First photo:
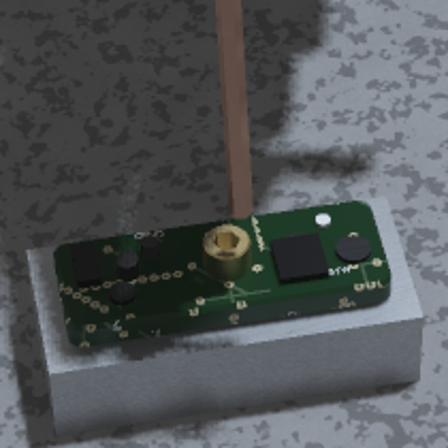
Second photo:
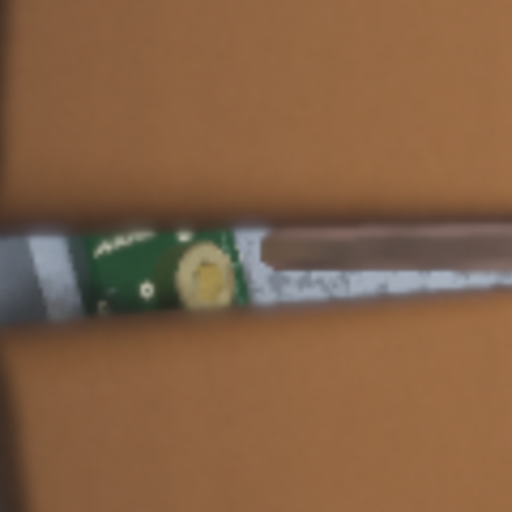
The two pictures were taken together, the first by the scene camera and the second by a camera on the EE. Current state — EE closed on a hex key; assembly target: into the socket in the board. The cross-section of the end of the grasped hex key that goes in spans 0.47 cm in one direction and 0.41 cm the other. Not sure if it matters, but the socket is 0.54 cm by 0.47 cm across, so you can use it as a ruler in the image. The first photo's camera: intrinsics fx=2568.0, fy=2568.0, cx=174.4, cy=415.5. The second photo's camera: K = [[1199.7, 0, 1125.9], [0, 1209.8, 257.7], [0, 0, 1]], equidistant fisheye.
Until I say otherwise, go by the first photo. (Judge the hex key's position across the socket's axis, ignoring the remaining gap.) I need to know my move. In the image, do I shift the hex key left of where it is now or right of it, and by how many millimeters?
Left of it, 3.0 mm
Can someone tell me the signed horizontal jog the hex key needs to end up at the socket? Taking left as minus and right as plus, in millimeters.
-3.0 mm
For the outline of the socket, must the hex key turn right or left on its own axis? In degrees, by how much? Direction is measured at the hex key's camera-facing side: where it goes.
Unclear from this view: somewhere between 7.0° left and 22.0° right. I'd look again from closer, or from another side.
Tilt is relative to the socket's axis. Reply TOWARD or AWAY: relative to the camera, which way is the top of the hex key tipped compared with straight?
AWAY
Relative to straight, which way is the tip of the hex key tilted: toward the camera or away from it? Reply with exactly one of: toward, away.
toward
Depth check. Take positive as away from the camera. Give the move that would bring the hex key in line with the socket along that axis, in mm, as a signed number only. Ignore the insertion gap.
+2.8
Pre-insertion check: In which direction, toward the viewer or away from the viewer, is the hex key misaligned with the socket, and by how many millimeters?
Toward the viewer, 2.8 mm
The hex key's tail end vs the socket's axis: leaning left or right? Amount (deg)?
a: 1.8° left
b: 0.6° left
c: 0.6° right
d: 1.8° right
a
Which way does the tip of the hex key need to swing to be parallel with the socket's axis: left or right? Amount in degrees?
1.8° left
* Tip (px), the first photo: [241, 212]
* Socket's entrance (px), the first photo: [226, 240]
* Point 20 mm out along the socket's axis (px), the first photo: [224, 168]
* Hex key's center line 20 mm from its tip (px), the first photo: [236, 131]
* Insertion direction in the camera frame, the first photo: [0.03, 0.63, 0.77]
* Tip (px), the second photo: [272, 249]
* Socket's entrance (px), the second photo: [208, 281]
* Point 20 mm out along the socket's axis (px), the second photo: [303, 275]
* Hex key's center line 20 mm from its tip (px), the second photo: [367, 248]
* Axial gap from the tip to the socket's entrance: 1.09 cm
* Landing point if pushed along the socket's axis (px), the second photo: [222, 253]
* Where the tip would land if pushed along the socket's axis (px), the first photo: [242, 251]
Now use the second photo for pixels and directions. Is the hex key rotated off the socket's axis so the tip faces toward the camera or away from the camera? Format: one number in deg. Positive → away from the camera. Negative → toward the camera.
+4.9
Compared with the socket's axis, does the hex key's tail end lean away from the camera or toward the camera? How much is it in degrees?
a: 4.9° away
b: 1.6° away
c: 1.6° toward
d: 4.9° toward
d
